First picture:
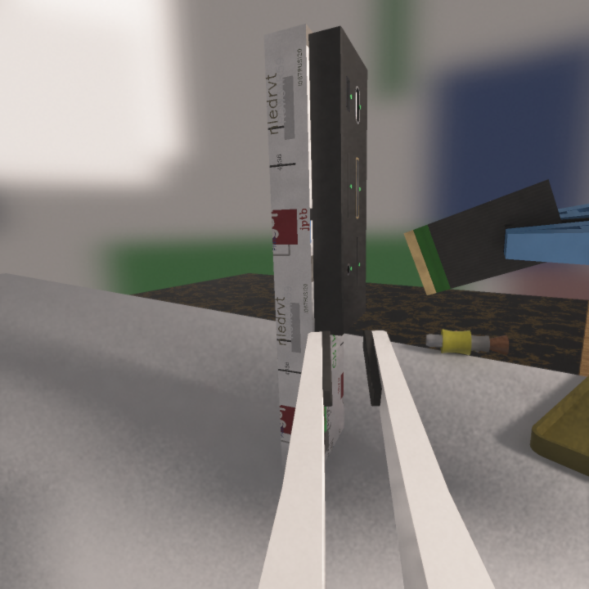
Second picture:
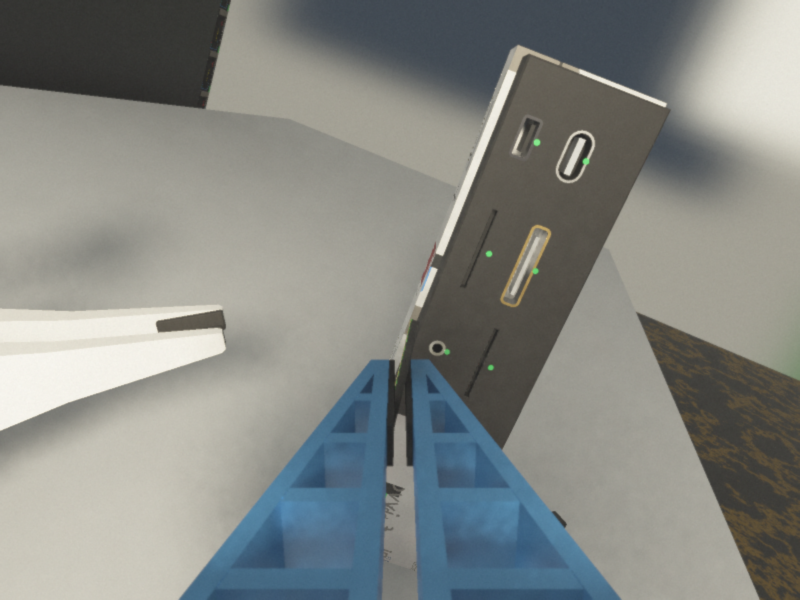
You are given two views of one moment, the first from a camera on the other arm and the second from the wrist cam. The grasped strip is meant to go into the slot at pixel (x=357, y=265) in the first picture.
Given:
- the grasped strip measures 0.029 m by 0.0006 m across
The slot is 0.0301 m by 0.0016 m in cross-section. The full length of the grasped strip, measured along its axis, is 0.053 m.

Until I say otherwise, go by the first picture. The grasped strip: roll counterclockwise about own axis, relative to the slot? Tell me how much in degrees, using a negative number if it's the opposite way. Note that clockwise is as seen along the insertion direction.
7

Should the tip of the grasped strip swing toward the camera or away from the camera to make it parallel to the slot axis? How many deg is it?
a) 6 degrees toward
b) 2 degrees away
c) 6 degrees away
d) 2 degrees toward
a

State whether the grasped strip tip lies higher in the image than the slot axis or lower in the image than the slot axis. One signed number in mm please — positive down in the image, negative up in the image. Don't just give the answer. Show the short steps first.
Tip at [415, 264], slot at [357, 265]
Gap along the axis ≈ 33.7 mm
Pushed straight in, it lands at [340, 263]
Its miss has a component of 1.6 px up in the image
Scale that way ≈ 1.96 px/mm
Offset = 1.6 / 1.96 = 0.8 mm
Final answer: -0.8

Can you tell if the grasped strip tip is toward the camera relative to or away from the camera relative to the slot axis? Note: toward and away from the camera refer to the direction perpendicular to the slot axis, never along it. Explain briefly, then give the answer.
The first picture: tip at [415, 264], slot at [357, 265]
The second picture: tip at [401, 363], slot at [481, 363]
Let g be the gap along the axis, d the offset away from the first picture's camera, and s the offset downward in the first picture
s ≈ -0.8 mm
In the first picture it looks 24.9 mm out along the axis: 0.97 g + 0.24 d = 24.9
In the second picture it looks -25.0 mm across the axis (right is positive): 0.79 d - 0.62 s = -25.0
Solving: g = 33.7 mm, d = -32.3 mm
Final answer: toward

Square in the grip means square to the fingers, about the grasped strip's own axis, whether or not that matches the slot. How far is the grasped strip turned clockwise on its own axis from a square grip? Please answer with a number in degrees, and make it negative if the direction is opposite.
13
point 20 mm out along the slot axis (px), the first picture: [394, 266]
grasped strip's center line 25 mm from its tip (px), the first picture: [477, 244]
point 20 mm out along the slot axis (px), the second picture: [485, 388]
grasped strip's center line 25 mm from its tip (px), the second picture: [402, 371]
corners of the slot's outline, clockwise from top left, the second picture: [494, 328], [498, 330], [468, 397], [464, 395]
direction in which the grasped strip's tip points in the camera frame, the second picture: [-0.01, 0.02, 1.00]
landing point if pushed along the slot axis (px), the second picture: [406, 324]

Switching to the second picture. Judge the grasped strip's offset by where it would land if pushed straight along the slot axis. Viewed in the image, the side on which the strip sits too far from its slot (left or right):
Left

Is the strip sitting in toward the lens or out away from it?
in

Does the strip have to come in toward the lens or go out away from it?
out
